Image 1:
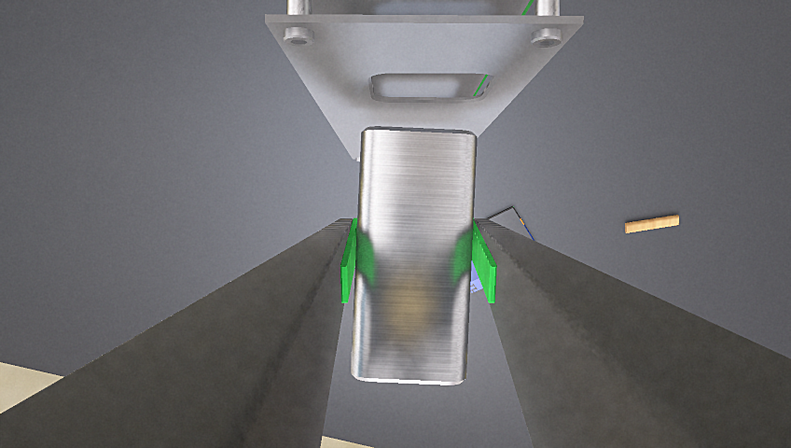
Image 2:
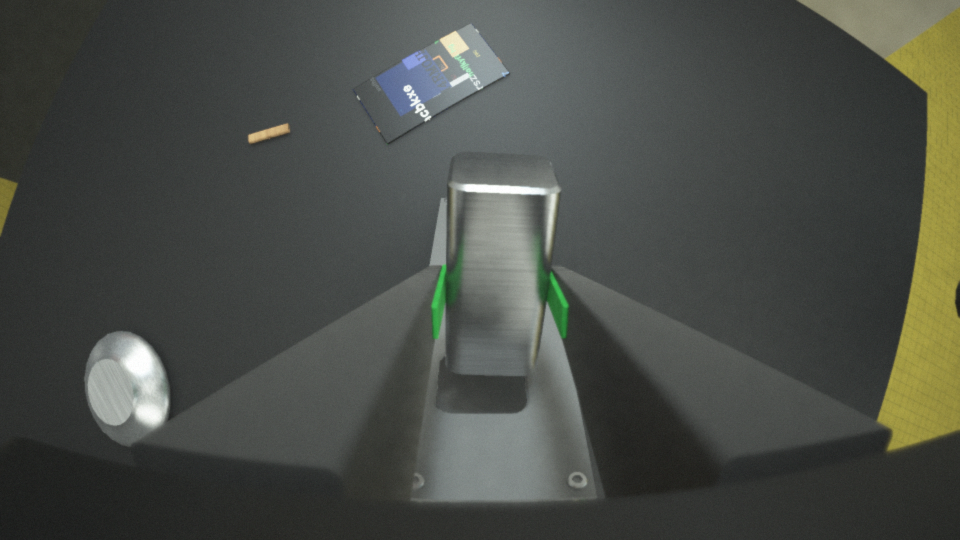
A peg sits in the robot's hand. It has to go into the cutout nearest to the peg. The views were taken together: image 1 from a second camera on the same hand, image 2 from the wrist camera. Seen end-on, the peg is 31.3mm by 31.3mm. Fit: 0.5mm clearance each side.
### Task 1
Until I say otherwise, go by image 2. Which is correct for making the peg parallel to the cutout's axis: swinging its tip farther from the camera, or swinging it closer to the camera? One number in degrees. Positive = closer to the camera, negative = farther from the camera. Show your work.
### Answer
Tip at [490, 347]
50 mm back along its center line: [499, 220]
If it were straight, that would be at [493, 220]
The difference has a component of 0.5 px farther from the camera
At about 1.44 px/mm, that's 0.5 / 1.44 = 0.3 mm
Its rear end leans asin(0.3 / 50) = 0° that way
Final answer: 0

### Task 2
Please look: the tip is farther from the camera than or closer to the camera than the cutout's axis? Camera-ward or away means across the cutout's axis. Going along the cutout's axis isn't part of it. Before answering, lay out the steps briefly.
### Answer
Image 2: tip at [490, 347], cutout at [481, 379]
Image 1: tip at [417, 136], cutout at [430, 89]
Let g be the gap along the axis, d the offset away from image 2's camera, and s the offset to the right in image 2
s ≈ 3.2 mm
In image 2 it looks 11.5 mm out along the axis: 0.72 g + 0.7 d - 0.01 s = 11.5
In image 1 it looks 13.0 mm out along the axis: 0.97 g + 0.23 d - 0.02 s = 13.0
Solving: g = 12.6 mm, d = 3.5 mm
Final answer: Farther

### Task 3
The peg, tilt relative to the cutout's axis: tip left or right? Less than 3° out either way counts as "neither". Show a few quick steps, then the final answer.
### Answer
Tip at [490, 347]
50 mm back along its center line: [499, 220]
If it were straight, that would be at [493, 220]
The difference has a component of 6.5 px right
At about 3.3 px/mm, that's 6.5 / 3.3 = 2.0 mm
Its rear end leans asin(2.0 / 50) = 2° that way, so its tip points left
Final answer: neither

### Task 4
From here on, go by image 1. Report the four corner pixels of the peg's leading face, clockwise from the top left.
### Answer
[364, 125], [475, 130], [462, 145], [369, 141]

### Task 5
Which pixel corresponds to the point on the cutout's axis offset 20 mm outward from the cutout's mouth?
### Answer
[429, 160]

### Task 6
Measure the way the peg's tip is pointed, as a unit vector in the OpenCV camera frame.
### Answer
[0.04, -1.00, 0.00]

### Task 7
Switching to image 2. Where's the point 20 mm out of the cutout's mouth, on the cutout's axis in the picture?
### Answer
[481, 338]

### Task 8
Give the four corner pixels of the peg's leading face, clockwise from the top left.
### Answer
[452, 321], [527, 324], [534, 376], [448, 373]

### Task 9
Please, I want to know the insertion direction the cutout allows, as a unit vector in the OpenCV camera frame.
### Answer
[0.00, 0.85, 0.52]

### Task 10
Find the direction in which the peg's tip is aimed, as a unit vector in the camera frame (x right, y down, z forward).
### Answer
[-0.04, 0.85, 0.52]

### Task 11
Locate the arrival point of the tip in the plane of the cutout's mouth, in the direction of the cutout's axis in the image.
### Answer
[490, 373]

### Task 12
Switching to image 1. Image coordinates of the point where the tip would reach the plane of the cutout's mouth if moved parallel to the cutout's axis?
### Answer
[418, 92]
